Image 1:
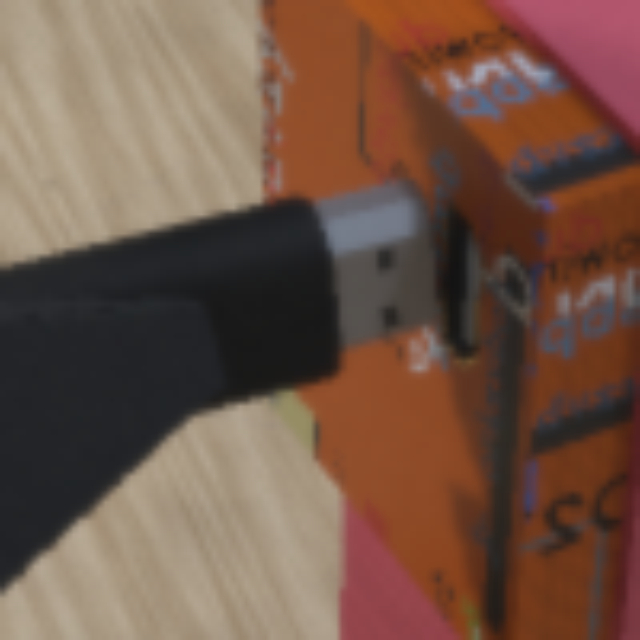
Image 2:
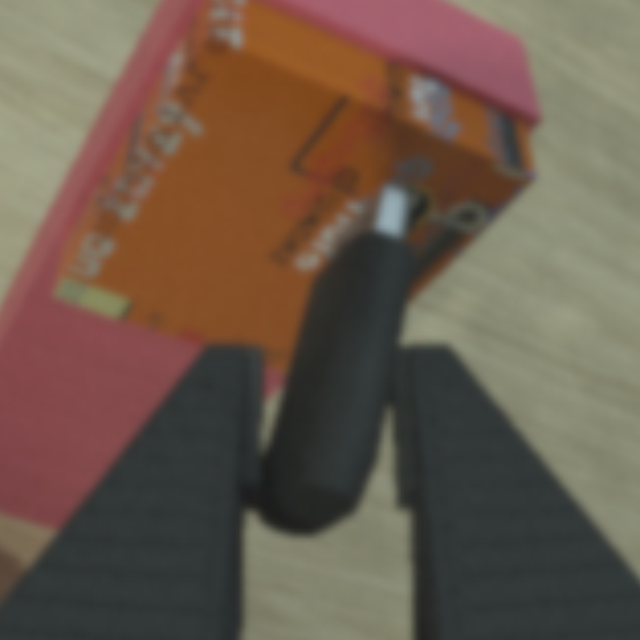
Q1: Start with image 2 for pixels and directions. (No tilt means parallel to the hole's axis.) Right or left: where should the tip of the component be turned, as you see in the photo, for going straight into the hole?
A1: left
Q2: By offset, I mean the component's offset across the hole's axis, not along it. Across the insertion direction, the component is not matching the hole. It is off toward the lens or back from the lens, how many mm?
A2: Toward the lens, 3.0 mm.
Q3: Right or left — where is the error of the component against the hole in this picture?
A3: Left
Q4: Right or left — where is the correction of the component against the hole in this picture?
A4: Right
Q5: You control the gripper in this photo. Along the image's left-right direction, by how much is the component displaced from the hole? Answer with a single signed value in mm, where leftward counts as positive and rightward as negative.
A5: +2.4 mm
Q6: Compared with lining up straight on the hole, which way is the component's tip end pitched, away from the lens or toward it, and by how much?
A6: Away from the lens, 2°
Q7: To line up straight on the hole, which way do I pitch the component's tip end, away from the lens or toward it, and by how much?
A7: Toward the lens, 2°
